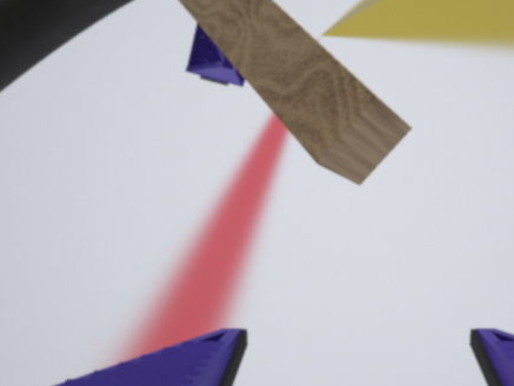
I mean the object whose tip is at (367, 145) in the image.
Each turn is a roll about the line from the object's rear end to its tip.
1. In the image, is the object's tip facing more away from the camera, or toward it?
Toward
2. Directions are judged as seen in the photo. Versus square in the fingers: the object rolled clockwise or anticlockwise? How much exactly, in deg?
26° clockwise
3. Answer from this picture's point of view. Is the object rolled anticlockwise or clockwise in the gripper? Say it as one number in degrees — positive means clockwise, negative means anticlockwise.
+26
